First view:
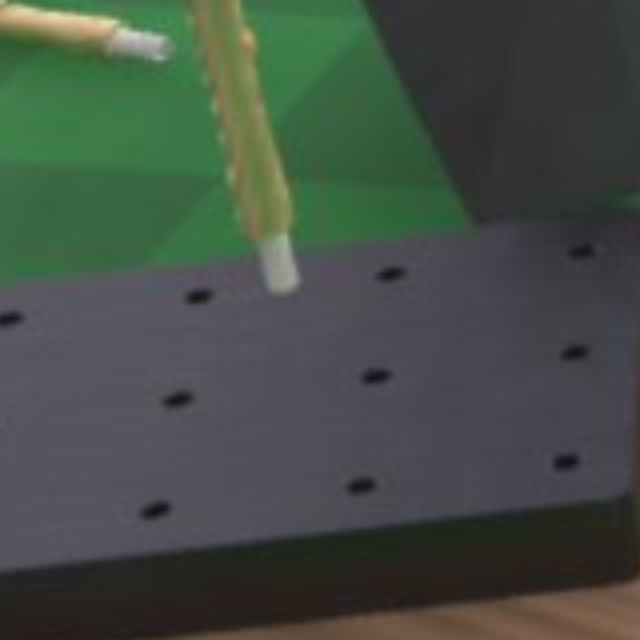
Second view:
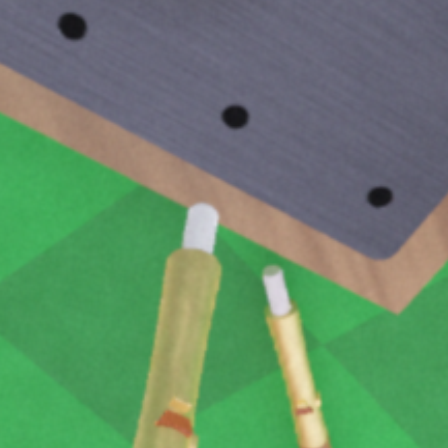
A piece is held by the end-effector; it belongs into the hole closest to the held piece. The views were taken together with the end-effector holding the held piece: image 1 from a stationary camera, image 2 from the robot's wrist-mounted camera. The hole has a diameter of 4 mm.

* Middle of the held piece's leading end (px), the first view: [283, 284]
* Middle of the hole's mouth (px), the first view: [360, 485]
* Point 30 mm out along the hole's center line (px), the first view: [321, 278]
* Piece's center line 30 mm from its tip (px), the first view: [233, 87]
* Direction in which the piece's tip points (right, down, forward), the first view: [0.13, 0.85, 0.52]
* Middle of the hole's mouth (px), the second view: [235, 117]
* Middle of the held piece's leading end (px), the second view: [203, 214]
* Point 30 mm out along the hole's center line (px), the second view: [231, 244]
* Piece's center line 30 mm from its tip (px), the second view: [171, 395]
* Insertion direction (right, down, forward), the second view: [0.01, -0.76, 0.65]
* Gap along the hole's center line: 0.0290 m
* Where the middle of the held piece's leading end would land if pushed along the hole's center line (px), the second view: [210, 92]
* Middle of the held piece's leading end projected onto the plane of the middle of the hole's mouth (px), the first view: [322, 483]
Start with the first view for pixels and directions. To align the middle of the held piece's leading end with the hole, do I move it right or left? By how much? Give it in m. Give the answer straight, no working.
Right, 0.0047 m
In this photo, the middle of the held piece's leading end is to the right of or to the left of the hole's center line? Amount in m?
Left, 0.0047 m
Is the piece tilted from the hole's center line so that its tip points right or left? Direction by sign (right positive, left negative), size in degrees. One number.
2.7
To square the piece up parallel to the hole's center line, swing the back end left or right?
Right
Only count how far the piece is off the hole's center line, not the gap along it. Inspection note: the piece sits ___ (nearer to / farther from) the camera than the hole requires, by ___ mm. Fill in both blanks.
Farther from, 2.4 mm
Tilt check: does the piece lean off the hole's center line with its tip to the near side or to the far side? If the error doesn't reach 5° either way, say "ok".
Far side
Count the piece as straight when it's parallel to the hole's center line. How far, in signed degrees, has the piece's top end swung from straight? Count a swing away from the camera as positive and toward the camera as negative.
-7.1°
